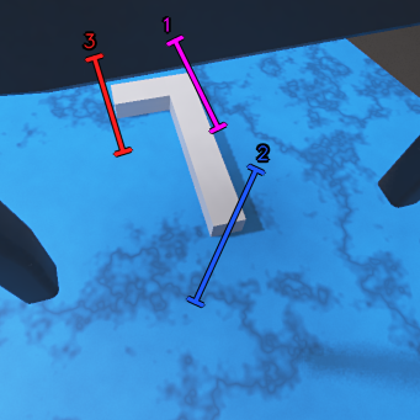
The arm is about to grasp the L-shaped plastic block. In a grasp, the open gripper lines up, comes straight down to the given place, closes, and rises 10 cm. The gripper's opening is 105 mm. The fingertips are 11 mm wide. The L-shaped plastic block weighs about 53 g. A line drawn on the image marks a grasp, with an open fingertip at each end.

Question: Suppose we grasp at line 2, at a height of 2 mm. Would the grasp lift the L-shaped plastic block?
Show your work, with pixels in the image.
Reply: Open fingertips: [195, 301] and [256, 169]
Way in: clear.
The fingers overlap it by 13 mm from their tips.
They meet a corner or a slope.
That's too steep for friction to hold.
Answer: No
